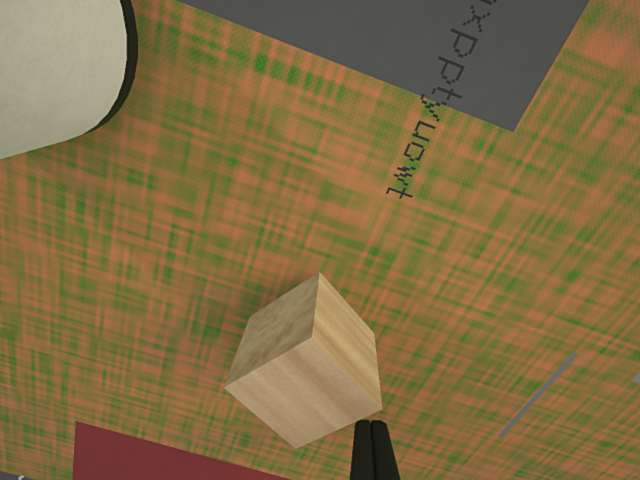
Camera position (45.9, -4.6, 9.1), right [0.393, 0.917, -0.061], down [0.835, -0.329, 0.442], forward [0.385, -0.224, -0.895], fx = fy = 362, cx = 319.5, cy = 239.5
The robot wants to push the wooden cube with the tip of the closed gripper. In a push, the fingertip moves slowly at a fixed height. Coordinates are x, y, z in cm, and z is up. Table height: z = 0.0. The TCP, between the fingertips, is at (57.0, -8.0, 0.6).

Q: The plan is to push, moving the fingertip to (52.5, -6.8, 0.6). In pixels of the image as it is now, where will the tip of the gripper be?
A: (357, 322)

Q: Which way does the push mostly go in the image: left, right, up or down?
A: up

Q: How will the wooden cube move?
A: It slides, and turns counterclockwise by about 45° (seen from above).
